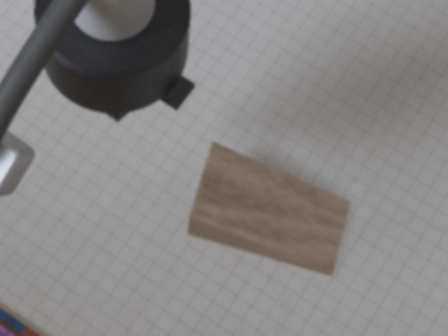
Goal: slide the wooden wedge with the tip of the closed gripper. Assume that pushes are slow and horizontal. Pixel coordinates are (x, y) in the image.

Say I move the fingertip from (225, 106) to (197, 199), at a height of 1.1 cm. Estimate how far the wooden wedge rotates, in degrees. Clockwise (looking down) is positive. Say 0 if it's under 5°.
-35
